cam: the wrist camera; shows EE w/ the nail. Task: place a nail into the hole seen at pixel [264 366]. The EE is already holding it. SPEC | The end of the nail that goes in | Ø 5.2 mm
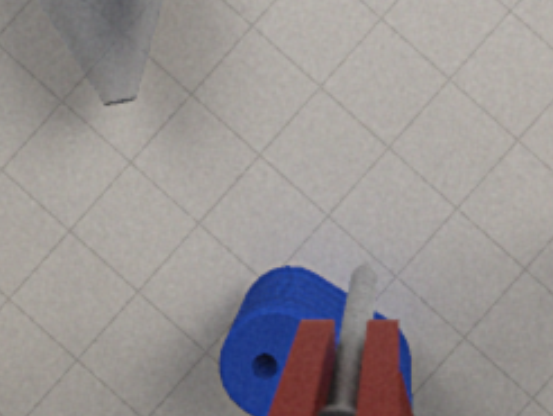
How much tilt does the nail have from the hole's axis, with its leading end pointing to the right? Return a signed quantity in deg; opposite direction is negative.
1
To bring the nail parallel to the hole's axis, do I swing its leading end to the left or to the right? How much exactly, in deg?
1 degree left
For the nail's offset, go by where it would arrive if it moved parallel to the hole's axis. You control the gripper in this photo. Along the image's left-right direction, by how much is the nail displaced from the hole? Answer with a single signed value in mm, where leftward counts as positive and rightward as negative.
-15.6 mm
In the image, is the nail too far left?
No
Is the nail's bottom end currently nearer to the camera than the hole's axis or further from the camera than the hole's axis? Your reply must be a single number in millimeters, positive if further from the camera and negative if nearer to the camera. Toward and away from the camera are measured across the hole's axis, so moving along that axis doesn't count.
-30.3
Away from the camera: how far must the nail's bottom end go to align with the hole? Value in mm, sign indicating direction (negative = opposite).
30.3
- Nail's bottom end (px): (366, 263)
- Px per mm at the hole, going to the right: 4.7
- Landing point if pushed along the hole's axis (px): (368, 246)
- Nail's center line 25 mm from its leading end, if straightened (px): (360, 318)
